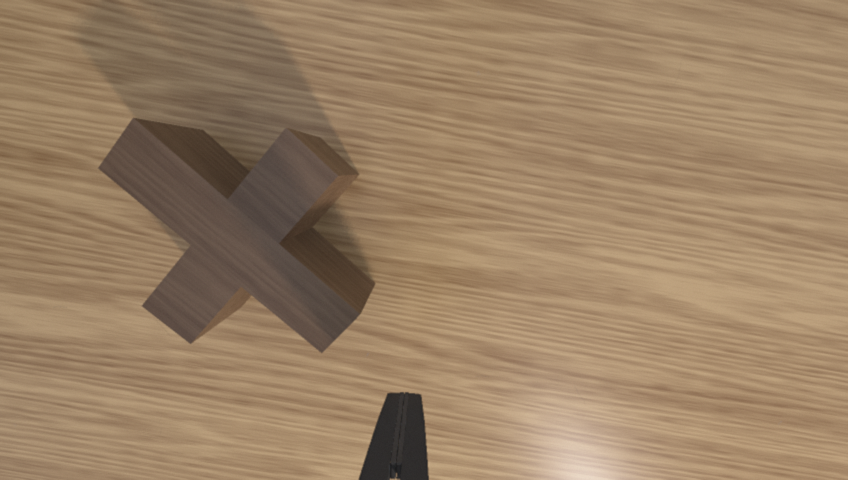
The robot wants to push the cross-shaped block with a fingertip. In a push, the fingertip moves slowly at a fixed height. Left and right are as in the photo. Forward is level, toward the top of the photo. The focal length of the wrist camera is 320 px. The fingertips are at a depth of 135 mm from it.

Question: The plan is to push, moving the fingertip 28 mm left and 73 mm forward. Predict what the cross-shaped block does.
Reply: It slides, and turns counterclockwise by about 30° (seen from above).

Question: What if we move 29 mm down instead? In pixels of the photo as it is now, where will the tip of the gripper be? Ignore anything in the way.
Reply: (409, 358)

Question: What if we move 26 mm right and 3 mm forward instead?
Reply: (467, 393)
